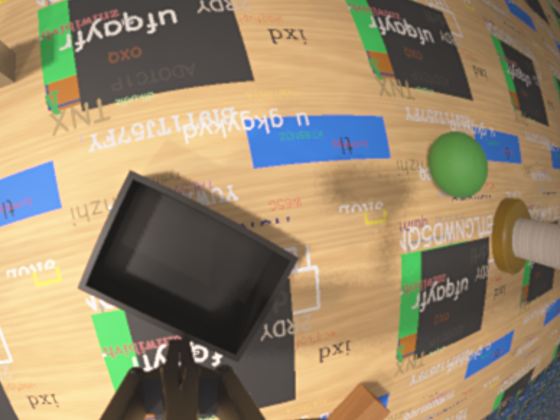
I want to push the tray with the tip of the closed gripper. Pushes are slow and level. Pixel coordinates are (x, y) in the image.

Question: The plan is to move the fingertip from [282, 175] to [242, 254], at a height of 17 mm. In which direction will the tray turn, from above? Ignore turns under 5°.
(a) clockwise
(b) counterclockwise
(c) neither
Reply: a
